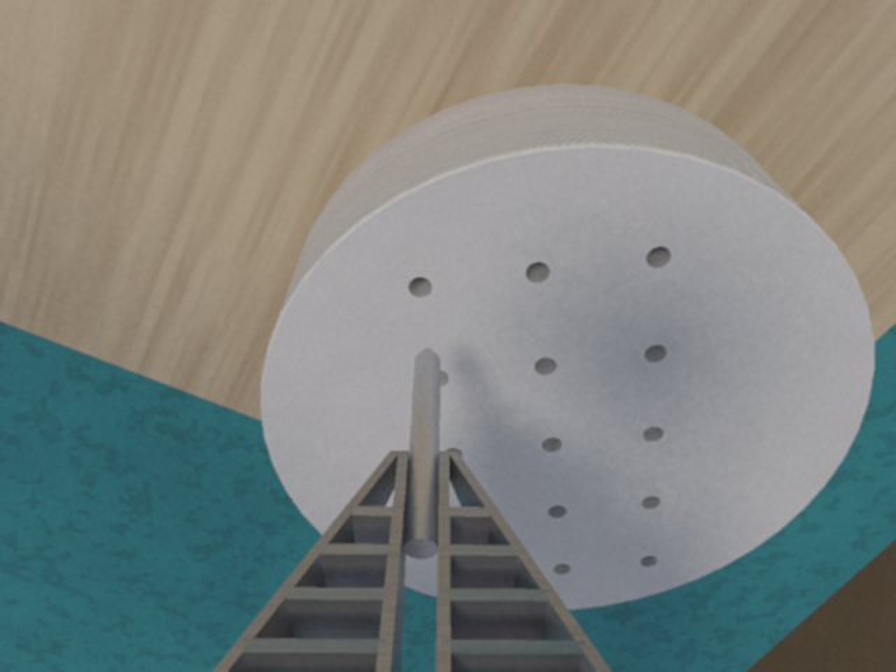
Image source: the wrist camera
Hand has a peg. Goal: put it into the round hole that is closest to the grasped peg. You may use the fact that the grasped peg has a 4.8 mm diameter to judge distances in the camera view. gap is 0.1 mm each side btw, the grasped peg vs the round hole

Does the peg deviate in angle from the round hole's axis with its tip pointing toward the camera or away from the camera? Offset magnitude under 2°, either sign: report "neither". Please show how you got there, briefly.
If it were straight, the peg would be seen about 36° from end-on
It's seen about 40° from end-on
Its back end leans 40 - 36 = 4° away from the camera, so its tip points toward the camera
=> toward
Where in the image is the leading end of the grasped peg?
(427, 351)
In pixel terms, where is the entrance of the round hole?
(420, 287)
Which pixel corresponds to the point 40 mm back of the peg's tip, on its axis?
(421, 530)
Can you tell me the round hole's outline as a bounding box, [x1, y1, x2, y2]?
[408, 277, 432, 297]
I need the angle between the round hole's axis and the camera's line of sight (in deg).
31°
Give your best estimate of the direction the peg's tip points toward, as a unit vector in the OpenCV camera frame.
[0.00, -0.63, 0.78]
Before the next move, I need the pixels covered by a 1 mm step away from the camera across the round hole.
4.0
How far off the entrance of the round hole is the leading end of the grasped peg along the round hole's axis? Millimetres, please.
22.8 mm
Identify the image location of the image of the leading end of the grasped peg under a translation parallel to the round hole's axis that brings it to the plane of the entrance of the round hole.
(430, 288)
